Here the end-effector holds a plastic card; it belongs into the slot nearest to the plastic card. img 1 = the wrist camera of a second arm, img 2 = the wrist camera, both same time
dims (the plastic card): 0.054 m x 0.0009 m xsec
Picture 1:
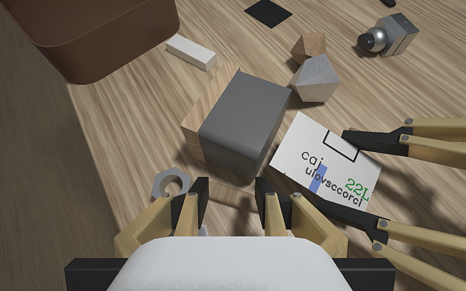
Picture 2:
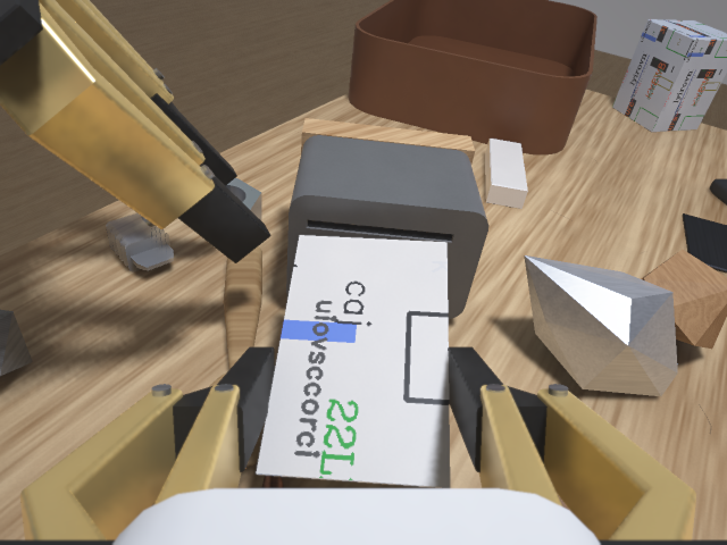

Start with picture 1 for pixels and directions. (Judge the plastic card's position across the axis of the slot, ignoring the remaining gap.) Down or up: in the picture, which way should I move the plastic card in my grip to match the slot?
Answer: up
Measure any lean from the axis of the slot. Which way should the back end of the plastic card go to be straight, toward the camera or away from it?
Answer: Toward the camera, by 13°.
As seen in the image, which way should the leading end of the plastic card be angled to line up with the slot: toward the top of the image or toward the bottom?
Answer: bottom
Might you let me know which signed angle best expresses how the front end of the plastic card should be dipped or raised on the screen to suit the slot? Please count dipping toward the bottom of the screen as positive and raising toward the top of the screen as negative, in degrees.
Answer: +10°
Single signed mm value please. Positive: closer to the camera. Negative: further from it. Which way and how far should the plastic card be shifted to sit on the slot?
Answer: -5
